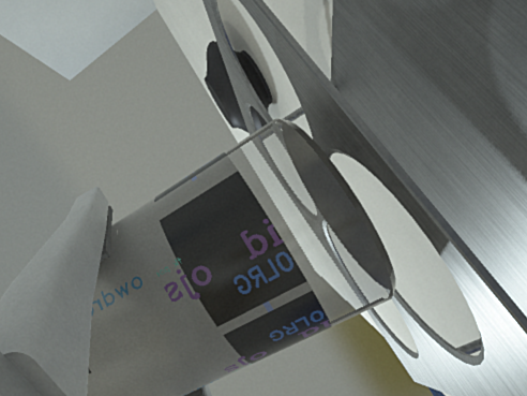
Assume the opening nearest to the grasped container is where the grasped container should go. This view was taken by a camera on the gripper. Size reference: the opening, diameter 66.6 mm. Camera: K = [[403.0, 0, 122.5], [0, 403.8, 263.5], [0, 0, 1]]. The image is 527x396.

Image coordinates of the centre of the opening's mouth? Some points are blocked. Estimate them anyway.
(389, 252)
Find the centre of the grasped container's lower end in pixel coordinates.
(333, 204)
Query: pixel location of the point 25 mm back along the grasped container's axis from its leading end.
(257, 247)
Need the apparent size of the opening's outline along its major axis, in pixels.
248
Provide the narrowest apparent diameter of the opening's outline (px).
58
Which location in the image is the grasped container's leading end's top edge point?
(281, 127)
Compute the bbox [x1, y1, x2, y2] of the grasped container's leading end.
[281, 120, 395, 290]
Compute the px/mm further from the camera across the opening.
0.9
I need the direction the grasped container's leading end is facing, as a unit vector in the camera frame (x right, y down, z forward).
[0.81, -0.50, -0.30]
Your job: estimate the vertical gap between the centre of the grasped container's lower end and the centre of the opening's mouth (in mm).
6
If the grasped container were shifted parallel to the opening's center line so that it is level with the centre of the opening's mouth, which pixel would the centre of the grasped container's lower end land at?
(351, 194)
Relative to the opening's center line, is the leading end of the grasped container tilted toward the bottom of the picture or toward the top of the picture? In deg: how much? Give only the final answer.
0°
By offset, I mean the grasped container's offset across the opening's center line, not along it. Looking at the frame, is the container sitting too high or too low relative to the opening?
Too high
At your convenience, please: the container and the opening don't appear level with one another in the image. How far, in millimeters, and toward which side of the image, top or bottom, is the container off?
Toward the top, 20 mm
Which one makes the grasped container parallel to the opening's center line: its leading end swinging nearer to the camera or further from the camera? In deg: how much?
0°
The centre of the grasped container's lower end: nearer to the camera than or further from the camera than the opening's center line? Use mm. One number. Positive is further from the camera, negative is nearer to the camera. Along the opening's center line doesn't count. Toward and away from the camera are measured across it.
-2
